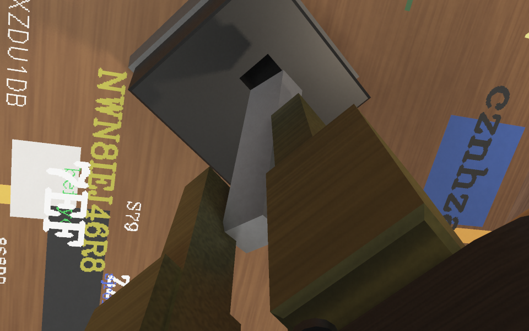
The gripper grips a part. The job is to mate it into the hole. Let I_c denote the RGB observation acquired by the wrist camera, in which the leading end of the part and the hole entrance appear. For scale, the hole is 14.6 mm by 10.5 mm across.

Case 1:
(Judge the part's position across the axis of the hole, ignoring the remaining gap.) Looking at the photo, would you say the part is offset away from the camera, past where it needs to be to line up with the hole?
No
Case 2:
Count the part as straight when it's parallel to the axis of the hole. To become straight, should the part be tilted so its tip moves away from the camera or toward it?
It should be tilted so its tip moves away from the camera.
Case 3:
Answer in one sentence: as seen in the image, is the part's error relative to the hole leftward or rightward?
Its error is rightward.
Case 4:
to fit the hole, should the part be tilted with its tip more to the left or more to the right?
left
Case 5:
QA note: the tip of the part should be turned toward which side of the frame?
Left
